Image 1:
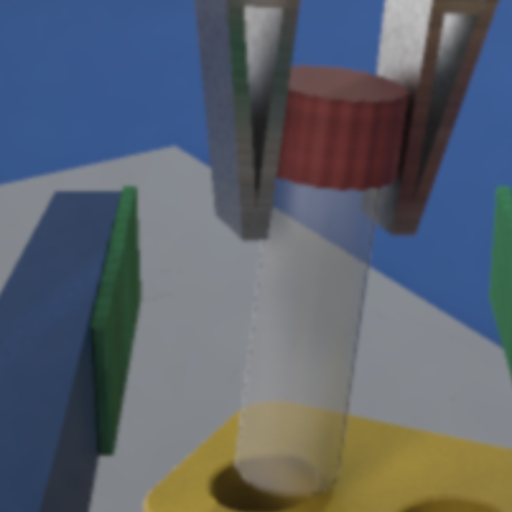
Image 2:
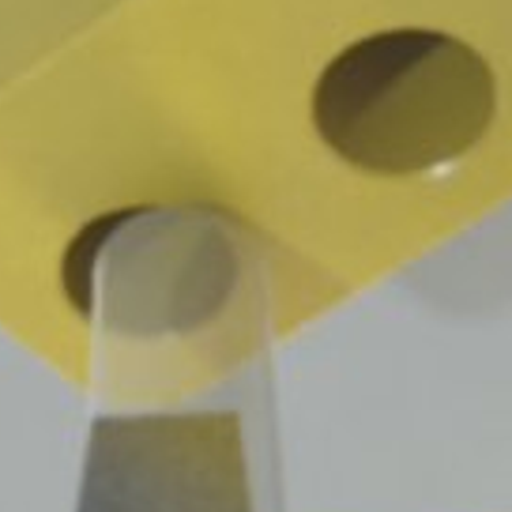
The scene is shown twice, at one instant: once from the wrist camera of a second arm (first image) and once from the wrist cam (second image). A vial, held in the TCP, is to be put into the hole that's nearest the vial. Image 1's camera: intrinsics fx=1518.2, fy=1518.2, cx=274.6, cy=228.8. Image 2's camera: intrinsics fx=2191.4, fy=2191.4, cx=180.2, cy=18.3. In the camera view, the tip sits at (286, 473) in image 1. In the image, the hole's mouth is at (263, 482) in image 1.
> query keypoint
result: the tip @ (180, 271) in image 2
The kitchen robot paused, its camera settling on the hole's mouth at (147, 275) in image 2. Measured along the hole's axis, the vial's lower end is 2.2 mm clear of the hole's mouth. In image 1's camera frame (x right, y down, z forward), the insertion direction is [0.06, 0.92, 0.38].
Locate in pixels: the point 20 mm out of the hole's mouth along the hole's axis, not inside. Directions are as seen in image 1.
(254, 350)
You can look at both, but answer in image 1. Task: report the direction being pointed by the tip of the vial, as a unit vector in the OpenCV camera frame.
[-0.11, 0.94, 0.32]
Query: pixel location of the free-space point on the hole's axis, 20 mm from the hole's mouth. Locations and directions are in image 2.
(145, 456)
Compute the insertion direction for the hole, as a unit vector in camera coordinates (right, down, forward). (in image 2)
[-0.01, -0.60, 0.80]
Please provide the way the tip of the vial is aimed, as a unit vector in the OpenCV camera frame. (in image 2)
[-0.01, -0.44, 0.90]
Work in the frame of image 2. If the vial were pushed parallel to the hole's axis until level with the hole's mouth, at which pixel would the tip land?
(180, 253)
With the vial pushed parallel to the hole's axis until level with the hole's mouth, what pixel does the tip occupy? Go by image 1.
(287, 487)
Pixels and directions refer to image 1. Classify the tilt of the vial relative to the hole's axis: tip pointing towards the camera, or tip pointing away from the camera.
towards
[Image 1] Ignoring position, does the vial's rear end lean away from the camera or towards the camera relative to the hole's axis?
away
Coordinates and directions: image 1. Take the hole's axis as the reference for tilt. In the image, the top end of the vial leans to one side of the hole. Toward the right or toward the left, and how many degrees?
Toward the right, 9.8°
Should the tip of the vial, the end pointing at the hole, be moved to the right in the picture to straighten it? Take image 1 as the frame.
Yes
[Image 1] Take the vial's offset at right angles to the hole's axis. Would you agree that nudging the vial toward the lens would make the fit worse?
Yes
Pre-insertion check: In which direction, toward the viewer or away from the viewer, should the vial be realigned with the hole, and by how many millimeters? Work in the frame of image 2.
Away from the viewer, 2.5 mm
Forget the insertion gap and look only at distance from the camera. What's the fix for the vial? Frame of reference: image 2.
Move it away from the camera.
